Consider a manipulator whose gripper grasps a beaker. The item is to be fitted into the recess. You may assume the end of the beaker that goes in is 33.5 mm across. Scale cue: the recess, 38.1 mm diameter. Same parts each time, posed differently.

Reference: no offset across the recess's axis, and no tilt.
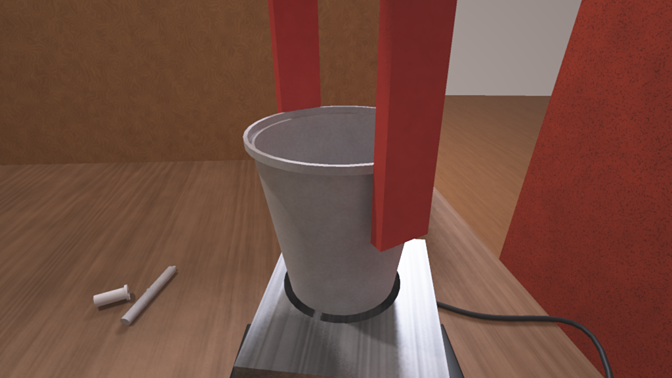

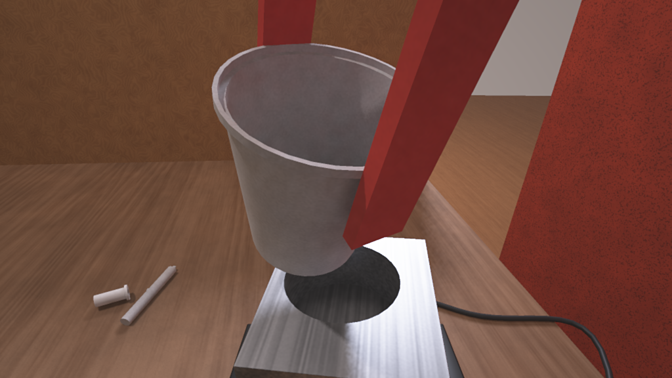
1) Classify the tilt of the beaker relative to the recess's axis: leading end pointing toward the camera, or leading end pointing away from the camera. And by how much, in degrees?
19° away
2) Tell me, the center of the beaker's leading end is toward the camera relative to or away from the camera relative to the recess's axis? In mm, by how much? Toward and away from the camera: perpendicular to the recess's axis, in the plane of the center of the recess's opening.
5.6 mm away

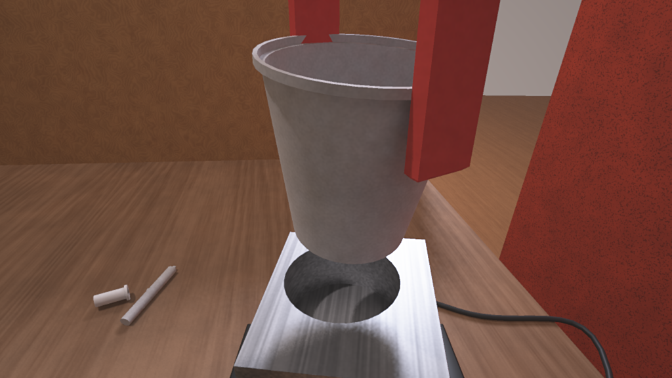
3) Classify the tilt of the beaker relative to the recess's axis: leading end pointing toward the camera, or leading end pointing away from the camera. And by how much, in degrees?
6° away
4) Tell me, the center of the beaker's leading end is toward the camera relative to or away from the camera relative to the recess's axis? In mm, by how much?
1.2 mm away

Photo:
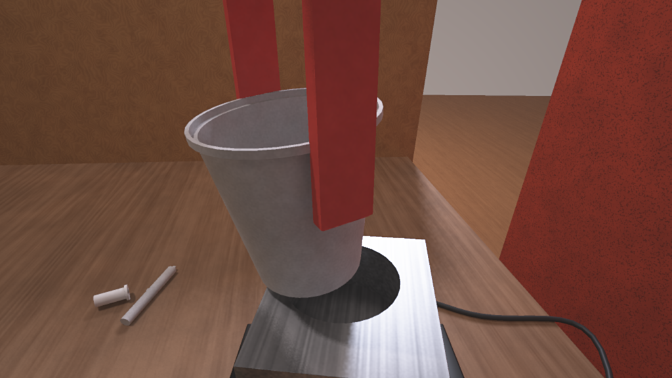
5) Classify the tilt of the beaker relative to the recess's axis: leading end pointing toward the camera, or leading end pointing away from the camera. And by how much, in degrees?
2° away
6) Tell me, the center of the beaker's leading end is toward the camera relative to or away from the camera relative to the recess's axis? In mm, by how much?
3.5 mm away

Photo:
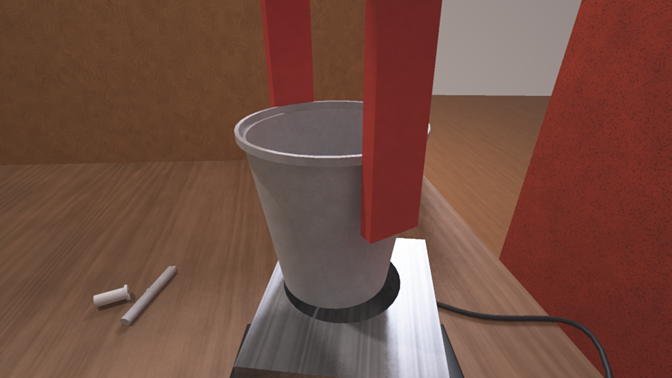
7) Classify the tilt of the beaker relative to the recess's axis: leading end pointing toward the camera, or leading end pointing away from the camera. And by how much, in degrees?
0°
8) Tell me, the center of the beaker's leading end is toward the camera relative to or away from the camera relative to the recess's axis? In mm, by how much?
1.1 mm away

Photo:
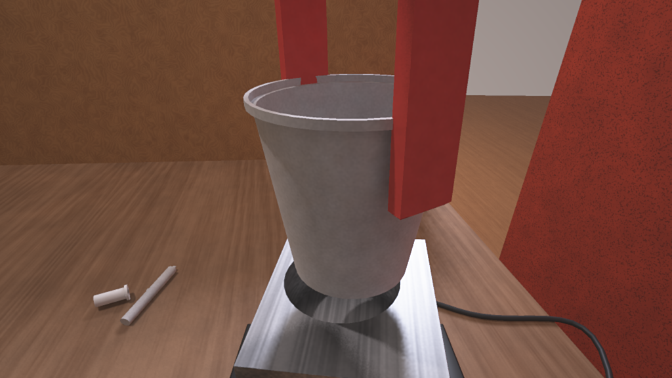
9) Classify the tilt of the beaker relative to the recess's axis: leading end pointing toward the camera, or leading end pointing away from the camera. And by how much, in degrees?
0°
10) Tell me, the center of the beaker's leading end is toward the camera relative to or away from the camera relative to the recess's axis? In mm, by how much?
4.6 mm toward

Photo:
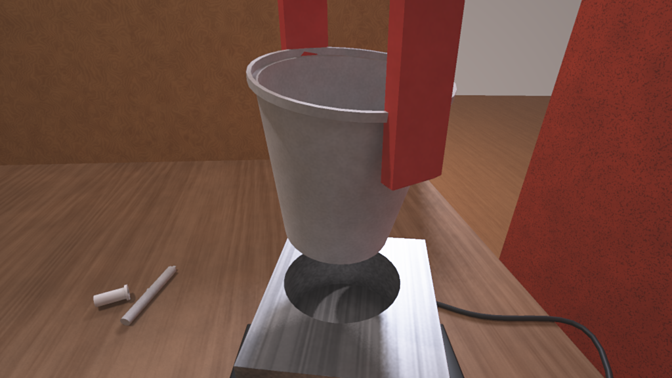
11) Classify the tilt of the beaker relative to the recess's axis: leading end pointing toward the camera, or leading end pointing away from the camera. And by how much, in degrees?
8° away
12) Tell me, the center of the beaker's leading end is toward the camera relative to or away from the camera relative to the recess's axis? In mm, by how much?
6.9 mm away

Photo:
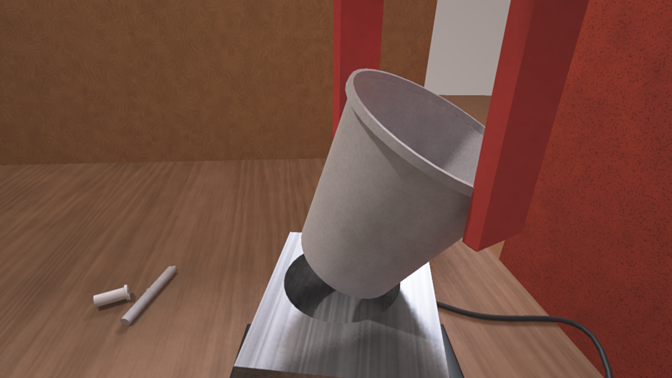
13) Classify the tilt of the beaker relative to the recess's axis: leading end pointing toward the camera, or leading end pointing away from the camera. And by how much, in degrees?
10° away
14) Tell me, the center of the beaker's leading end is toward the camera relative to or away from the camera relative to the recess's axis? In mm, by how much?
1.4 mm away
